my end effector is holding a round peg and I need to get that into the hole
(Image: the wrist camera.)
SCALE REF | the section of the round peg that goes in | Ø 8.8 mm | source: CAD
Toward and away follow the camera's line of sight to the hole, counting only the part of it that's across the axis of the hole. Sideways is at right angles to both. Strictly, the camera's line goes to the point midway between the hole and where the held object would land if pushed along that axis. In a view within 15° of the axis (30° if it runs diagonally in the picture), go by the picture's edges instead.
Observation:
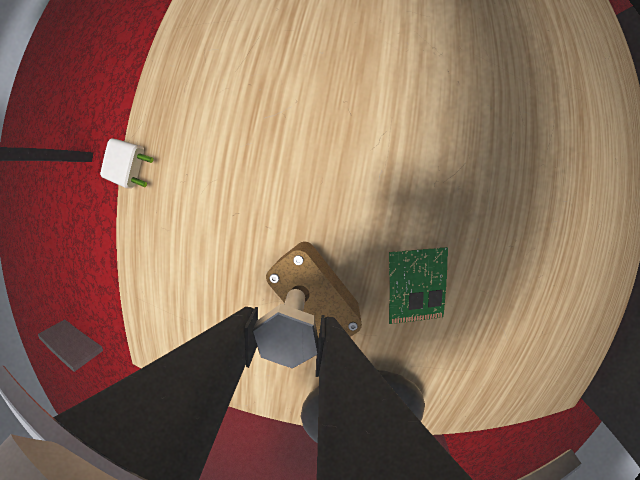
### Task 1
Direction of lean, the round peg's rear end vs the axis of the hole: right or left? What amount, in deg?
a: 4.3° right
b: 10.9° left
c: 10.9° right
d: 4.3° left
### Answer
a
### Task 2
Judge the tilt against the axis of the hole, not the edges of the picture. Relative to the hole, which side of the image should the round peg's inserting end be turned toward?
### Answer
Right
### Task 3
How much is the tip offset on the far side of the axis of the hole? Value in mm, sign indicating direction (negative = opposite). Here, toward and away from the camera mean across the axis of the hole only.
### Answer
-5.9
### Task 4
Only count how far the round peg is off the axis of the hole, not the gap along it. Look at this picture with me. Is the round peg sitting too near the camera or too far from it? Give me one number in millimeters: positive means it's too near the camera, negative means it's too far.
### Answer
+5.9 mm
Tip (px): (296, 297)
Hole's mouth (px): (299, 294)
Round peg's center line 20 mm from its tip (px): (291, 318)
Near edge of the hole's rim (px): (303, 286)
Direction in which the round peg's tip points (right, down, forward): [0.04, -0.23, 0.97]
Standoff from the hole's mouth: 18.4 mm
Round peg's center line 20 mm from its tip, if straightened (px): (287, 316)
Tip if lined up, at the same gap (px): (294, 308)
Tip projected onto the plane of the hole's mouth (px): (301, 284)
